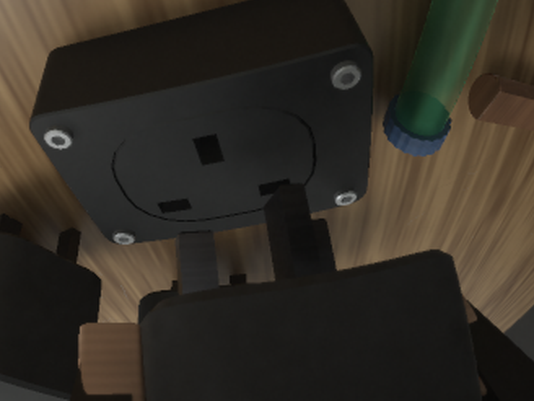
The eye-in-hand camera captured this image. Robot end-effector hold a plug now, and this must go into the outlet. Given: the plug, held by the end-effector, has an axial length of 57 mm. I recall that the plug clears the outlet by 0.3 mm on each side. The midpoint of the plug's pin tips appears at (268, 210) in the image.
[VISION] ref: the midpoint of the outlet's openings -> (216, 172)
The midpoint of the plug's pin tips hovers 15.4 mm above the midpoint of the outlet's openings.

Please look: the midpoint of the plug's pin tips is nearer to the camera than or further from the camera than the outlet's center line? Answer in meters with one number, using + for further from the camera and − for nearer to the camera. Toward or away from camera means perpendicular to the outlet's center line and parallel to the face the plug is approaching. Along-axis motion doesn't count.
-0.008
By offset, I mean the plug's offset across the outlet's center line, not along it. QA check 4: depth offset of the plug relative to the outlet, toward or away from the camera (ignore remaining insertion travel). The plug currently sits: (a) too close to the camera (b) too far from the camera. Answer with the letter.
a
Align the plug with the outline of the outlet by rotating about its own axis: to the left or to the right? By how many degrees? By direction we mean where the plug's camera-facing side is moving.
21° left
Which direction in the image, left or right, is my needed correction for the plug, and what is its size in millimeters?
Left, 9 mm
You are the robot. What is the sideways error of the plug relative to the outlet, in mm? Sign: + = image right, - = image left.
+9 mm
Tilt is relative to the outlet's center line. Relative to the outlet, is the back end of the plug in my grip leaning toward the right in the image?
Yes
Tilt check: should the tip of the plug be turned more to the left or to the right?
right
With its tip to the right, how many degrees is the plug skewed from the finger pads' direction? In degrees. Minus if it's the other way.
0
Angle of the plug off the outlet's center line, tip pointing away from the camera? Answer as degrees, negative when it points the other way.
-13
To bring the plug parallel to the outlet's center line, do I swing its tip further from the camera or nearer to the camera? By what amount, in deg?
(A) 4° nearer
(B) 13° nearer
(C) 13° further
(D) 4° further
C
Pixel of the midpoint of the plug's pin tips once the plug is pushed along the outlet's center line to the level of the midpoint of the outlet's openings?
(256, 141)
